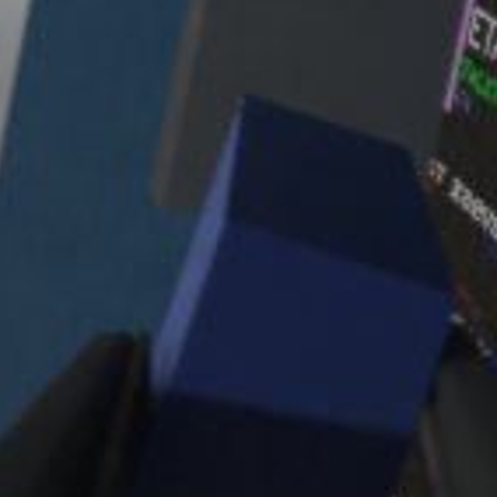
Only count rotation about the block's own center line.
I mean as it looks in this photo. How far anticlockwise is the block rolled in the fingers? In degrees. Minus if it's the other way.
-20
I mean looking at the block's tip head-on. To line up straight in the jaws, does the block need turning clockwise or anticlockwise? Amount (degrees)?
20° clockwise
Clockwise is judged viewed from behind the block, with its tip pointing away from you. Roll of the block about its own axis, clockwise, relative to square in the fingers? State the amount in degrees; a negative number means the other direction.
20
